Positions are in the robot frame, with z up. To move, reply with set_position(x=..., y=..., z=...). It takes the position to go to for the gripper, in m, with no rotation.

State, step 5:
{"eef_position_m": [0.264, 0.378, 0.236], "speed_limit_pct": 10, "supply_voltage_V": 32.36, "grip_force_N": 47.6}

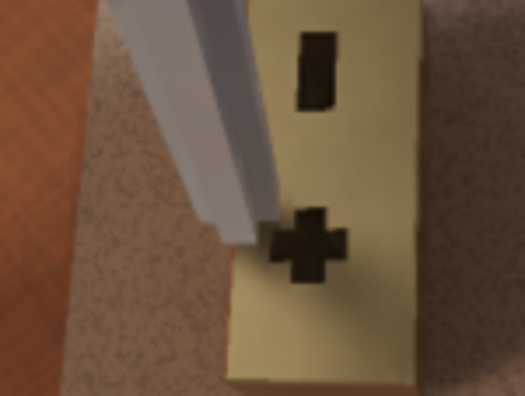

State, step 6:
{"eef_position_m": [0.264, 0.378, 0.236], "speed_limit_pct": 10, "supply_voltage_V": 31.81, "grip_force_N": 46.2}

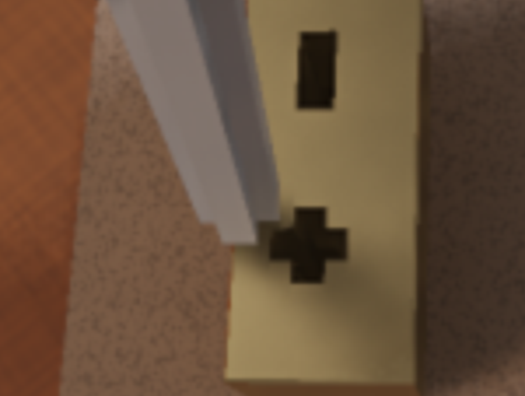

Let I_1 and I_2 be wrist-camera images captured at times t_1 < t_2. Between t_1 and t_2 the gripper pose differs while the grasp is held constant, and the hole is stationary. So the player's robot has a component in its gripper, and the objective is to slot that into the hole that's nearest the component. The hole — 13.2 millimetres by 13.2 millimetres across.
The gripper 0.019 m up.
set_position(x=0.264, y=0.378, z=0.255)
